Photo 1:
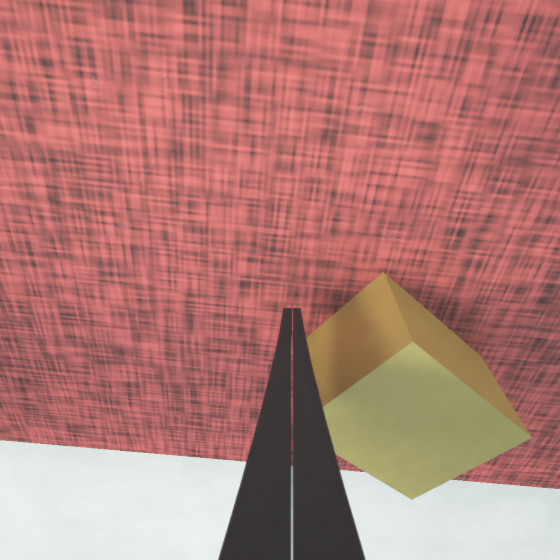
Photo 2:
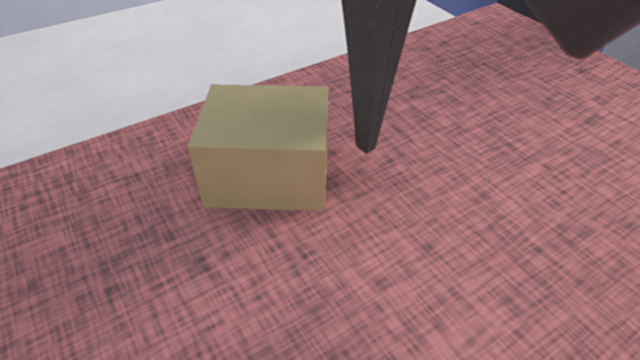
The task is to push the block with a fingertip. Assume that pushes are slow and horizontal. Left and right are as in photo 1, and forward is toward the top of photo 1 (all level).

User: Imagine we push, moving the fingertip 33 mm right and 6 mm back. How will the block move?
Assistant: It slides, and turns clockwise by about 20° (seen from above).

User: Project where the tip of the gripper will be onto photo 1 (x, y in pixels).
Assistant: [388, 332]

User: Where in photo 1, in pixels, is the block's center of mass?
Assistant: [397, 388]

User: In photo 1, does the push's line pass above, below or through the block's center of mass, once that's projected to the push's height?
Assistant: Above it

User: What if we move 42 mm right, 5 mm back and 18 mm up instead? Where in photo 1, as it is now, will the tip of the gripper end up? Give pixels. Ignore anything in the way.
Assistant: [436, 367]
